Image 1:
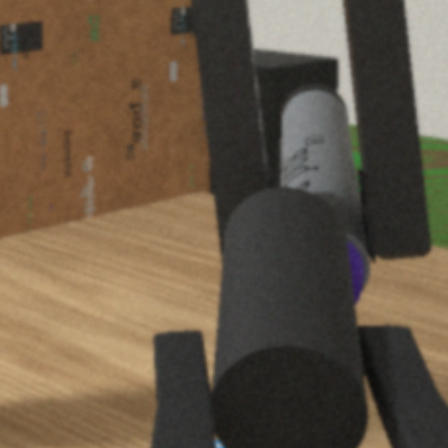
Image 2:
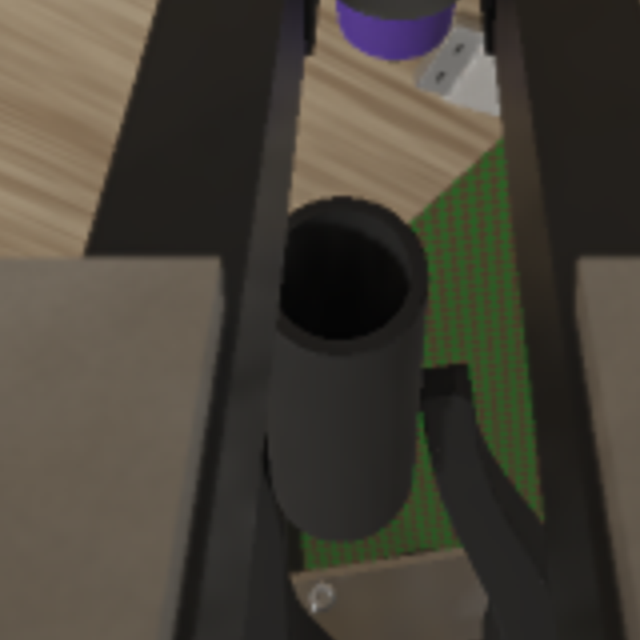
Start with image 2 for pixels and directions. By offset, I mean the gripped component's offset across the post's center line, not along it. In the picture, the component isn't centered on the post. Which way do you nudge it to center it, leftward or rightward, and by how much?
Rightward, 5 mm

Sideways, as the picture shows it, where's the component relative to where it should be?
Too far left

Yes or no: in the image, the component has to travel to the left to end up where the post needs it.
No

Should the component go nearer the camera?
No

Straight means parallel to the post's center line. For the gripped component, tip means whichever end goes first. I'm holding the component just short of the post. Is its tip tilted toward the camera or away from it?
Toward the camera.
